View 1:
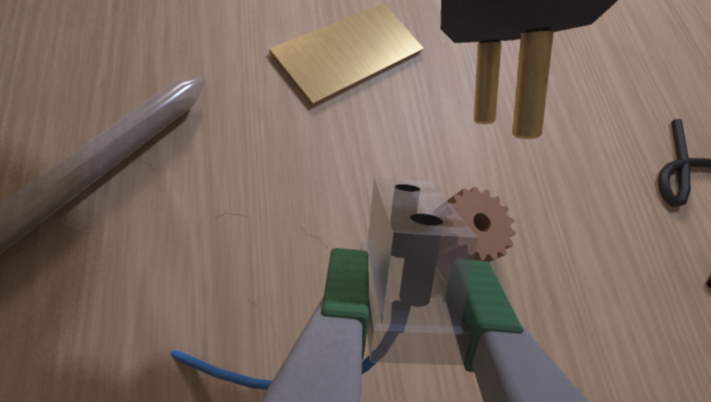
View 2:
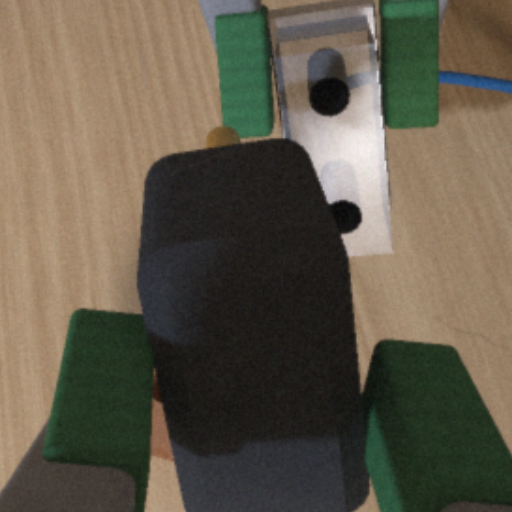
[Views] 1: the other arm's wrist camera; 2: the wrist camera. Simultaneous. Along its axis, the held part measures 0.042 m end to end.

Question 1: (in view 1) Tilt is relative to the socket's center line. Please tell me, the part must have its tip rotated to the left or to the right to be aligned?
To the left.
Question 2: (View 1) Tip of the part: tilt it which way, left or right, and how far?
7.0° to the left
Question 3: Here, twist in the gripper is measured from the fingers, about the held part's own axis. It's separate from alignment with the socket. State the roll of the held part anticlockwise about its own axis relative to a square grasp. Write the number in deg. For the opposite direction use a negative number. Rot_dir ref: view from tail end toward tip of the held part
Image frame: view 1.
15.9
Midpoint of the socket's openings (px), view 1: [415, 201]
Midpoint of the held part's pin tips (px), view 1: [502, 129]
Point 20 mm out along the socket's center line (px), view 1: [430, 96]
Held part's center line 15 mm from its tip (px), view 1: [509, 40]
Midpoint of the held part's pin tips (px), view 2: [232, 207]
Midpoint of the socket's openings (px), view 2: [336, 159]
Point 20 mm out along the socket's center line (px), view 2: [343, 220]
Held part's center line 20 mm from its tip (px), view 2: [244, 284]
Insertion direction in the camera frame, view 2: [0.15, -0.42, 0.89]
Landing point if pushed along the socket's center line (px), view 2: [239, 162]
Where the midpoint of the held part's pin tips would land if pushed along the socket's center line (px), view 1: [486, 208]
